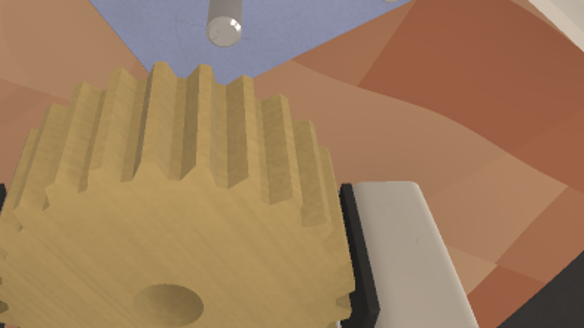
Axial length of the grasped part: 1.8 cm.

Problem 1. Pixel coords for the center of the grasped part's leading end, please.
[175, 199]

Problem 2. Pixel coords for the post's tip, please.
[223, 34]

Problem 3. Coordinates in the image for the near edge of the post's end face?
[225, 22]

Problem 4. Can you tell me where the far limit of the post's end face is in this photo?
[222, 46]

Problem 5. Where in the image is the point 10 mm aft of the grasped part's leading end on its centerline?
[171, 254]

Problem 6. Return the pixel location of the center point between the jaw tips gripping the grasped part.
[172, 217]

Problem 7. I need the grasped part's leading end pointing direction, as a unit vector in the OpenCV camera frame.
[0.03, -0.64, 0.77]

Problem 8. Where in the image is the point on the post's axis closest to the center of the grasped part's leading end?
[211, 197]

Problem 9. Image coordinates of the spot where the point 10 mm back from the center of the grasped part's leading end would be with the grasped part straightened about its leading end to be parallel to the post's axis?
[167, 255]

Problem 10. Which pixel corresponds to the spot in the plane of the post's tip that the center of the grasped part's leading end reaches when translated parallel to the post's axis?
[197, 36]

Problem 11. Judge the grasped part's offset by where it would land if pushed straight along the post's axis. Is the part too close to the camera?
No.

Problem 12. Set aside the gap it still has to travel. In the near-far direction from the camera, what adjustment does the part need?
Move it nearer the camera.

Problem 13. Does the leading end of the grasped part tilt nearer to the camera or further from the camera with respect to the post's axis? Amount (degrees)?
1° further

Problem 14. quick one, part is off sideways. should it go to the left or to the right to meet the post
to the right

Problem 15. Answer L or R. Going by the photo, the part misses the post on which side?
L

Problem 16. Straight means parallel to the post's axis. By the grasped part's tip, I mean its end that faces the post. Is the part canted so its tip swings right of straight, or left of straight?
Left
